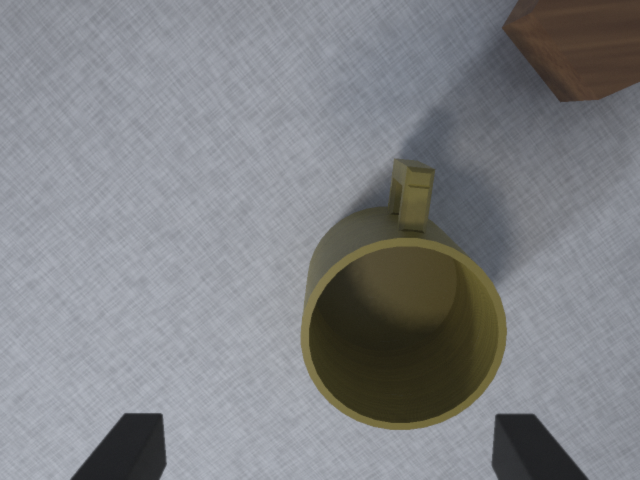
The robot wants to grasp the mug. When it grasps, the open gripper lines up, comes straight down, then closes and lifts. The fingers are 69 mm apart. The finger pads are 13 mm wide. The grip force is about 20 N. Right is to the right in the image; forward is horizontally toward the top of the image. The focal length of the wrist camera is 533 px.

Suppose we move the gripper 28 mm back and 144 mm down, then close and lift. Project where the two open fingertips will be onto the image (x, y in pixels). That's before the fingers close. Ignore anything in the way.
[256, 316] and [398, 316]

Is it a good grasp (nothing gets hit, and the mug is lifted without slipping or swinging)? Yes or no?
Yes

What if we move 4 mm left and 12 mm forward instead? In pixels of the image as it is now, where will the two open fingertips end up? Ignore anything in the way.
[143, 387] and [479, 387]

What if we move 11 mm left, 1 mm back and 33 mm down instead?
[160, 373] and [415, 373]
